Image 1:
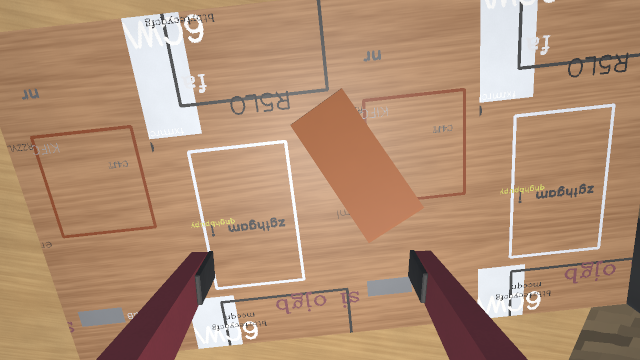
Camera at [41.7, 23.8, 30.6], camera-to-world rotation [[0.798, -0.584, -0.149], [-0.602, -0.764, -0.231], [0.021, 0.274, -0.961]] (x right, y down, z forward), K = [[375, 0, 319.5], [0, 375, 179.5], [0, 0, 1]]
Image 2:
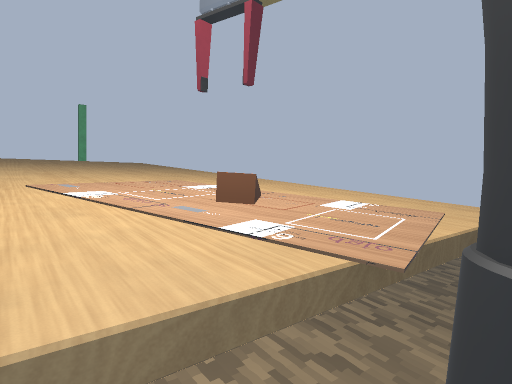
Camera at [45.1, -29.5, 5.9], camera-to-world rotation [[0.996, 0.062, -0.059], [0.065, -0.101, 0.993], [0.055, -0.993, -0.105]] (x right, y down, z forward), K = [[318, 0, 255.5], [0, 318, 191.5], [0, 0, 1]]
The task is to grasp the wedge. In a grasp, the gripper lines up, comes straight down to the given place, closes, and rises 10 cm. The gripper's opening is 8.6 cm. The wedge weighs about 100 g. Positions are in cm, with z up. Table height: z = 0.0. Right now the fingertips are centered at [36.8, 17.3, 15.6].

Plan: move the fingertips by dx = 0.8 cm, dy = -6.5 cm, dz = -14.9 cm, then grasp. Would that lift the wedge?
No

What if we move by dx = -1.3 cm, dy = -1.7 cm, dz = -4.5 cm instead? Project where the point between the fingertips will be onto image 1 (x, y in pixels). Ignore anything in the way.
[311, 258]

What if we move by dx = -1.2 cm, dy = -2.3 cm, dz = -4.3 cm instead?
[319, 267]

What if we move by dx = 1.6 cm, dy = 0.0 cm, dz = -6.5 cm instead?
[332, 196]
